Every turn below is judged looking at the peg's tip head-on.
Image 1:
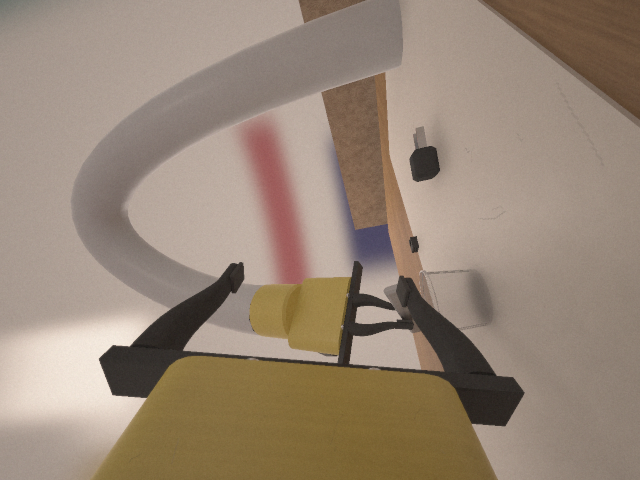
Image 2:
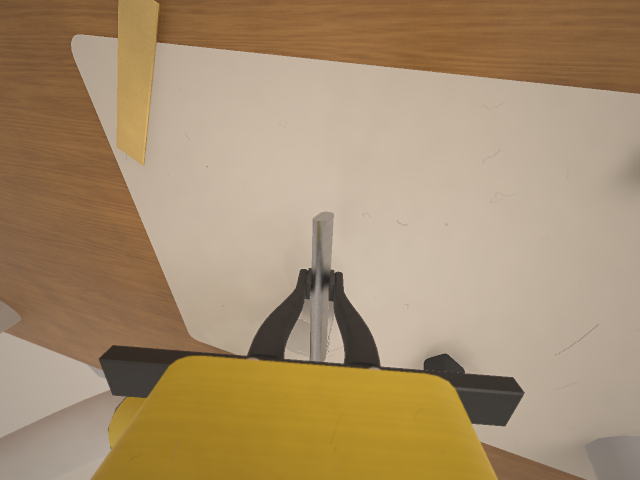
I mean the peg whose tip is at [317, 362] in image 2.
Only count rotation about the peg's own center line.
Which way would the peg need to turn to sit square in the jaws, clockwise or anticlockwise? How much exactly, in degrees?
Clockwise, 18 degrees
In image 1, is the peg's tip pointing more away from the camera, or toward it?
Toward
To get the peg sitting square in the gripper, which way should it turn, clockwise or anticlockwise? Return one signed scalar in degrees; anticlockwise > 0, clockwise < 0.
-18
